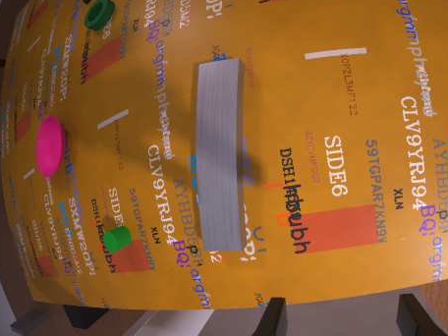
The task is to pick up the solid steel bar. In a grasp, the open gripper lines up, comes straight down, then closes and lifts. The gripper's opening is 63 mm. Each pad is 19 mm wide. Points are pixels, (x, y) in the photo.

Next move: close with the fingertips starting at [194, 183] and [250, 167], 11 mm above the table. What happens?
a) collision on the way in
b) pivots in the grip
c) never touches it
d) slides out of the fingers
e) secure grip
b
